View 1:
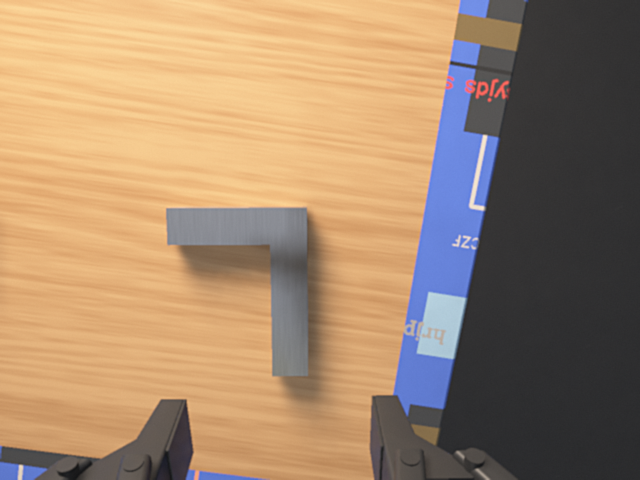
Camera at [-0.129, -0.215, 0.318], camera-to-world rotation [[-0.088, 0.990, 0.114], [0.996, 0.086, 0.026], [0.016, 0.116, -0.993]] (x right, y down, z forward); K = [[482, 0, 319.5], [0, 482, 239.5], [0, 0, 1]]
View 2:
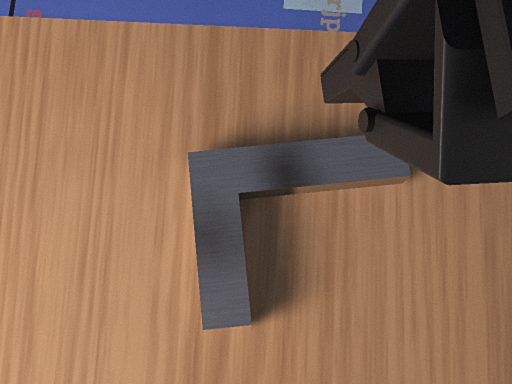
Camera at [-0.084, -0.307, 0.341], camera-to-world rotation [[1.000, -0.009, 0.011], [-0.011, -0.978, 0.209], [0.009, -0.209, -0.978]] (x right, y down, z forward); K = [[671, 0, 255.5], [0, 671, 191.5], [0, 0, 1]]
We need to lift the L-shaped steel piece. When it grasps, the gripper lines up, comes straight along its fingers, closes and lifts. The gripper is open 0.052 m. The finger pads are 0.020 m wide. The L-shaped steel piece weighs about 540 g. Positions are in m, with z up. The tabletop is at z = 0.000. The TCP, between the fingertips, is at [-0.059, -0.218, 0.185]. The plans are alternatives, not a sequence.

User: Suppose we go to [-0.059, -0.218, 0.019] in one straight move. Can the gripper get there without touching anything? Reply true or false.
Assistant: true

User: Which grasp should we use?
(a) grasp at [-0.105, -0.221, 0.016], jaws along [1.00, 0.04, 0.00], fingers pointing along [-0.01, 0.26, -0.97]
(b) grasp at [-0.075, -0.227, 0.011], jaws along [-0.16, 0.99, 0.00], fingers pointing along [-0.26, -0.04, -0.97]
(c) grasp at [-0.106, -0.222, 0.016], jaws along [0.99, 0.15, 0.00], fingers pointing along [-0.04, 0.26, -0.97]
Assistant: (b)

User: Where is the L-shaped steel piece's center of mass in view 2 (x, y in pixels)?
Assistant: [270, 202]

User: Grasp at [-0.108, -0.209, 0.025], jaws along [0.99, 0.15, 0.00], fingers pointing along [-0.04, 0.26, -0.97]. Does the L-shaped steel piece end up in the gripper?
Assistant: No

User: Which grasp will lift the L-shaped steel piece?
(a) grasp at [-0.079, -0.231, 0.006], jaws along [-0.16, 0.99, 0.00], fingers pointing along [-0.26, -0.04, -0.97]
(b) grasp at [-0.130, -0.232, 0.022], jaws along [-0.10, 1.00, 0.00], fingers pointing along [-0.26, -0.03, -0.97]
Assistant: (a)

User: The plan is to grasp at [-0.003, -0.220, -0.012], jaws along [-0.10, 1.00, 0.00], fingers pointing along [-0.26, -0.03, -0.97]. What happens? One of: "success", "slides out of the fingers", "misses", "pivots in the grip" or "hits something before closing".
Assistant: hits something before closing

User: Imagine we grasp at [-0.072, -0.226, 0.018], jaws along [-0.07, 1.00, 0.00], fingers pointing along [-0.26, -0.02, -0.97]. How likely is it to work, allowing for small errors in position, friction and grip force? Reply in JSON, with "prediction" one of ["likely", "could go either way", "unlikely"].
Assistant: {"prediction": "could go either way"}
